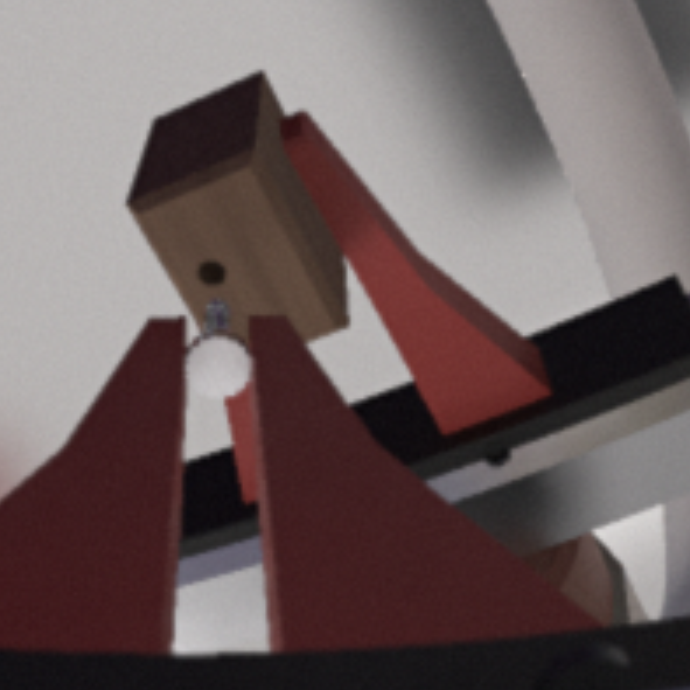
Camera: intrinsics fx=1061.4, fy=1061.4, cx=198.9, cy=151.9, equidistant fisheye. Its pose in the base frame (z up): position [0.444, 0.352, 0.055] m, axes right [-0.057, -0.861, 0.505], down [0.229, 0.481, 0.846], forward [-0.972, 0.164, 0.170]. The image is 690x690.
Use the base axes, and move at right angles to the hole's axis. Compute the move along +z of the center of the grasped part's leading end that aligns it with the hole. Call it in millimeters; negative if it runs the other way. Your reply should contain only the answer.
-0.8
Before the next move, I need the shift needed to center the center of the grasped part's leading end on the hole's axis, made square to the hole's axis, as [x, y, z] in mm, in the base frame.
[0.0, 1.1, -0.8]
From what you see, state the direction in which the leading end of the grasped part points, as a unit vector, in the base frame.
[-1.00, 0.06, 0.02]
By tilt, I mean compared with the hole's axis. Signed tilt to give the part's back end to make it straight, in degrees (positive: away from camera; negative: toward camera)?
+14°
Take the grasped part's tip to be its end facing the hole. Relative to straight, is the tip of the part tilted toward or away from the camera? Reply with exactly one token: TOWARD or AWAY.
AWAY
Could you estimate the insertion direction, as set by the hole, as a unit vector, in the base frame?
[-0.98, -0.12, -0.14]
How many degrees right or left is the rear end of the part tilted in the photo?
3° right.
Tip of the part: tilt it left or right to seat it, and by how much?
Right by 3°
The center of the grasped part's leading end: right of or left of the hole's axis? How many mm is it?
1.4 mm right
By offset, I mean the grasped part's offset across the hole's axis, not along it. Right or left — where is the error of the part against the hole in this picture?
Right
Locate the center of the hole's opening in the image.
[211, 273]
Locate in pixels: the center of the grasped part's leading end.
[217, 309]
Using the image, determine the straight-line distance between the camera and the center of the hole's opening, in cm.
13.9 cm
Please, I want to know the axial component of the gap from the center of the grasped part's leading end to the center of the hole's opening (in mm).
8.5
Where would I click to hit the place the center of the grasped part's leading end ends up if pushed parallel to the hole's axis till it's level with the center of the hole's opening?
[222, 275]
